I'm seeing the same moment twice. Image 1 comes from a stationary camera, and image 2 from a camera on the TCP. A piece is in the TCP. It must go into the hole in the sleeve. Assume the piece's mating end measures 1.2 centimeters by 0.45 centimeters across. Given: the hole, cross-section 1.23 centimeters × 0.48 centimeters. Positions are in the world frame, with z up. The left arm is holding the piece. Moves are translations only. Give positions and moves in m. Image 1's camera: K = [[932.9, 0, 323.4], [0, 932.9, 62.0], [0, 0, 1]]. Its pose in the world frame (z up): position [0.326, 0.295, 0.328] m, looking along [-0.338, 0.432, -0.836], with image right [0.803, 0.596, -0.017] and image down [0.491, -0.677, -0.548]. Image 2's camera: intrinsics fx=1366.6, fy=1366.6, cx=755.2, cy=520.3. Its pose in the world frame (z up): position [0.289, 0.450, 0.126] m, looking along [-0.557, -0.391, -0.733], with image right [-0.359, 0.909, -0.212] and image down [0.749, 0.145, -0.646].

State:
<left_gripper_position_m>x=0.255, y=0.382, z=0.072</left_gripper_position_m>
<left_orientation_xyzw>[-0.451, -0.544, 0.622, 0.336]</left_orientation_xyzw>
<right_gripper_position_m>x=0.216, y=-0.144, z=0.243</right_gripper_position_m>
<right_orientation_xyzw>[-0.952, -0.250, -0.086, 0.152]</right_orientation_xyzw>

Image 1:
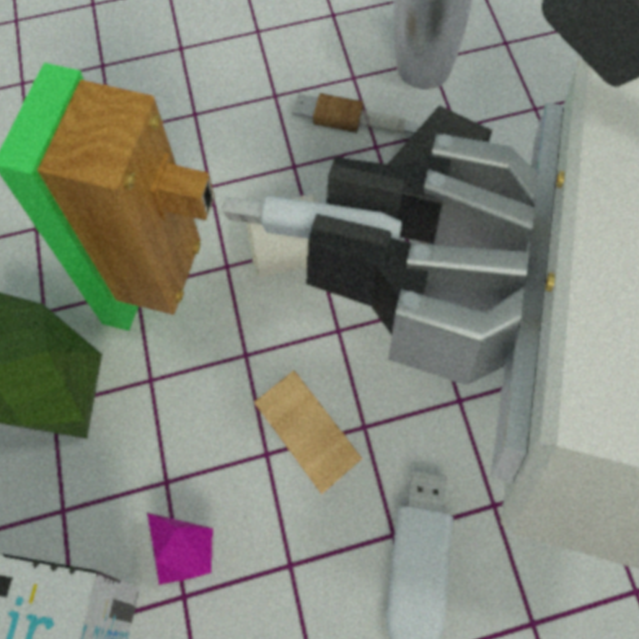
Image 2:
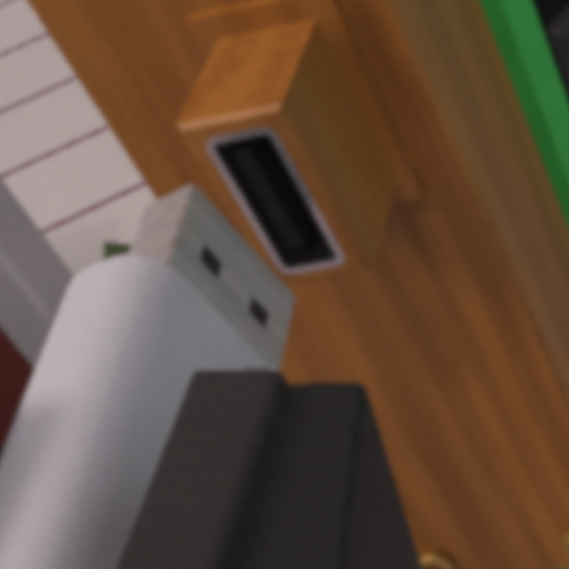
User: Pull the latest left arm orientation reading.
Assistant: [-0.451, -0.544, 0.622, 0.336]
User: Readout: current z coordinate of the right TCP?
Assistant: 0.243
